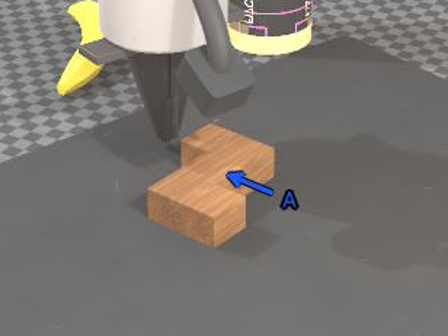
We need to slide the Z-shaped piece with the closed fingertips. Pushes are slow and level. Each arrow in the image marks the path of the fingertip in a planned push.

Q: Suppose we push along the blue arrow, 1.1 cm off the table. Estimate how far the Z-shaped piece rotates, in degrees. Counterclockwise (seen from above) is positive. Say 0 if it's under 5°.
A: 17

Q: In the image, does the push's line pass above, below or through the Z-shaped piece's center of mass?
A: Above it

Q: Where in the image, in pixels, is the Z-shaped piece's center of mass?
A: [212, 182]

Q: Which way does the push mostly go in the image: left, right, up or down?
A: left

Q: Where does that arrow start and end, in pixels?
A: From [271, 192] to [229, 175]
